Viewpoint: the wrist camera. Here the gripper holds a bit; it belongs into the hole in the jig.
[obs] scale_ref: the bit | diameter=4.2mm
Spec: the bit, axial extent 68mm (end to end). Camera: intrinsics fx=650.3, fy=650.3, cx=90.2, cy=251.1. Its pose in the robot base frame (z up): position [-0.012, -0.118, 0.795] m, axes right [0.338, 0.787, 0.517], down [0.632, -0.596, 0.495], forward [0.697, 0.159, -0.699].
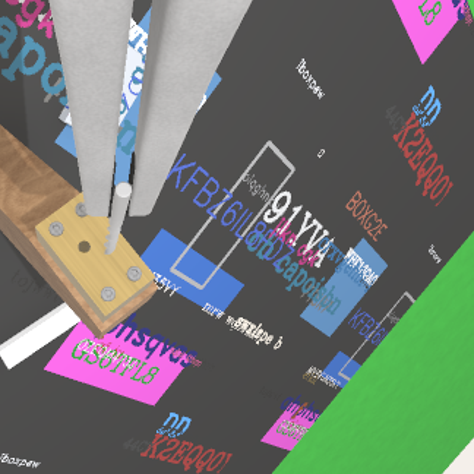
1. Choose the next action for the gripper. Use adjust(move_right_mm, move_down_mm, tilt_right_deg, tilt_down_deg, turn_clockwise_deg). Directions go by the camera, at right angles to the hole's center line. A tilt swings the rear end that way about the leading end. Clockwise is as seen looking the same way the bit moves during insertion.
adjust(-8.6, -1.6, 0, 0, 0)
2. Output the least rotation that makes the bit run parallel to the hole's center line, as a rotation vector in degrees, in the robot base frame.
[0, 0, 0]
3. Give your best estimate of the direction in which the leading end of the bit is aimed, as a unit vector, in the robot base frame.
[0.81, 0.00, -0.59]
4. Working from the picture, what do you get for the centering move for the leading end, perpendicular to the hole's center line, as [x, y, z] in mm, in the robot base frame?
[-3.8, -5.8, -5.3]
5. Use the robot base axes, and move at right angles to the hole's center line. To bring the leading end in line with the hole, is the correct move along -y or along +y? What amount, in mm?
-y, 5.8 mm
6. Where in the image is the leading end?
[108, 250]
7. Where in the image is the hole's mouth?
[84, 246]
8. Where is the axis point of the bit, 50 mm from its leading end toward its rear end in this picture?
[118, 209]
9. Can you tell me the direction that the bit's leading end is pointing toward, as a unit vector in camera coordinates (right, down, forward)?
[-0.03, 0.22, 0.97]
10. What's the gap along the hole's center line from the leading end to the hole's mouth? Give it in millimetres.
Can't tell exactly when looking along the axis: roughly 0 to 20 mm. A look from the side would help.
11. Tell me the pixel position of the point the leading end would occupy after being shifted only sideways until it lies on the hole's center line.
[84, 245]
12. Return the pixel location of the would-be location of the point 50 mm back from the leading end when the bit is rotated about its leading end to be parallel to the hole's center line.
[118, 209]
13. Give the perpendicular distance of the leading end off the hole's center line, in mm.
8.8 mm
